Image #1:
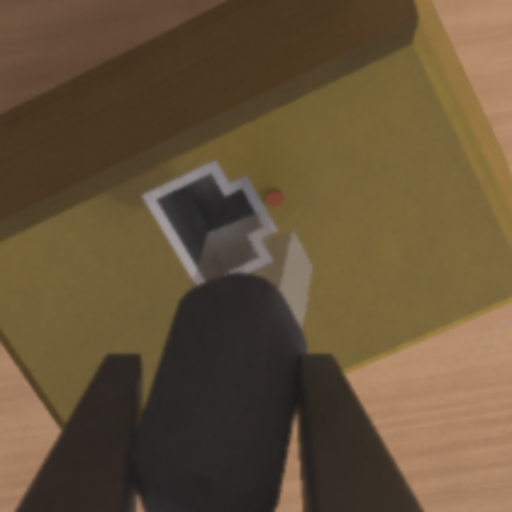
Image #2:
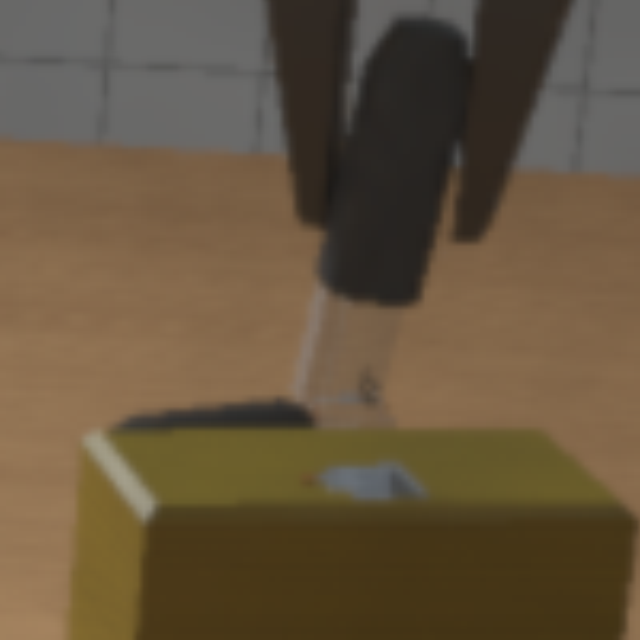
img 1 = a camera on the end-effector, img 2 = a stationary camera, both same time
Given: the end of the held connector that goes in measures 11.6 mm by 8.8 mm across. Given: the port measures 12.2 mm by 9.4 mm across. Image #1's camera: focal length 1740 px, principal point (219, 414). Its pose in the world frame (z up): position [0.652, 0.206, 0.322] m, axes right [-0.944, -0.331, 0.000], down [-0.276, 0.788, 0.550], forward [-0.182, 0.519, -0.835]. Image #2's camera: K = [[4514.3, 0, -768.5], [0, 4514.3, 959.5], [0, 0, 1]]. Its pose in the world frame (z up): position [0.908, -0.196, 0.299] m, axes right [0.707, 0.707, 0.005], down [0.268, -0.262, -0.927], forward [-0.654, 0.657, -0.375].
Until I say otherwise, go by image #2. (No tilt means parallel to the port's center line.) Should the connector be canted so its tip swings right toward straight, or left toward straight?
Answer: Right

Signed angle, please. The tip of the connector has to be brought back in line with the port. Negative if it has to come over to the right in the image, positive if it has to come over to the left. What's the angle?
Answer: -7°

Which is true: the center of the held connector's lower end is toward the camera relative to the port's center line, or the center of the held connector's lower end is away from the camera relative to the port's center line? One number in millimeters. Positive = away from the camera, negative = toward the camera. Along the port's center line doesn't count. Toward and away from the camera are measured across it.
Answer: 0.7

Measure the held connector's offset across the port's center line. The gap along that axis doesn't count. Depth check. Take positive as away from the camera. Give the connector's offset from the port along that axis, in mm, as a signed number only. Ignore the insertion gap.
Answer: +0.7

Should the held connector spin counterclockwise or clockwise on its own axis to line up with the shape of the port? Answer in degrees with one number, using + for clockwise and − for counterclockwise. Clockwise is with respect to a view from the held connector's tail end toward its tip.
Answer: 0

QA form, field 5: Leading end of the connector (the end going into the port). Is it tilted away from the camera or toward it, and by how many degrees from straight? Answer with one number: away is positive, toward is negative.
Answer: 2°
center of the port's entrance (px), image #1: (208, 228)
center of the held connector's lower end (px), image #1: (258, 264)
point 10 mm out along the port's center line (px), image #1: (207, 270)
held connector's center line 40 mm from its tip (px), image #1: (207, 465)
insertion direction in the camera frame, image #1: [0.00, -0.55, 0.84]
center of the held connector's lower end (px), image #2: (338, 404)
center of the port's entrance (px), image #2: (377, 481)
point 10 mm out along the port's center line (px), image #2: (385, 404)
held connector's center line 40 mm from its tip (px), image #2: (414, 92)
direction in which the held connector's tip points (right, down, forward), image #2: [-0.12, 0.89, 0.44]
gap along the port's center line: 9.5 mm
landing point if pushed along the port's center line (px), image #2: (331, 477)
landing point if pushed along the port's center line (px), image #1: (257, 225)
